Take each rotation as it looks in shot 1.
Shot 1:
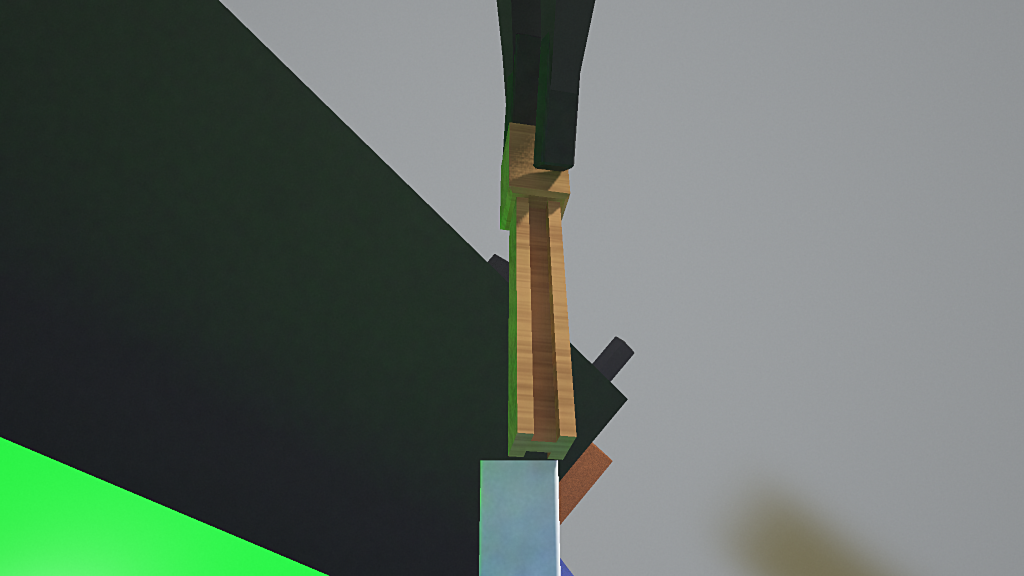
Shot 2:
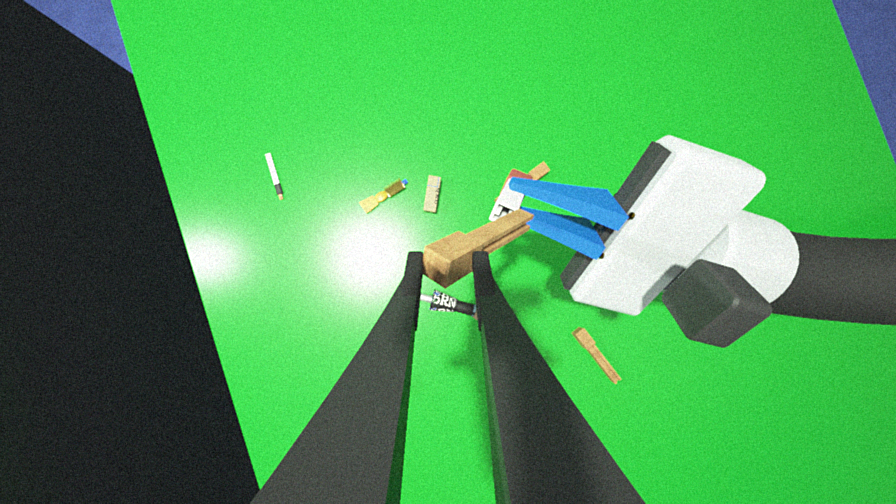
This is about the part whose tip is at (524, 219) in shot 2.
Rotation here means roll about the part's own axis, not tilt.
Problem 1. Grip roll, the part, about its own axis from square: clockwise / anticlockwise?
anticlockwise
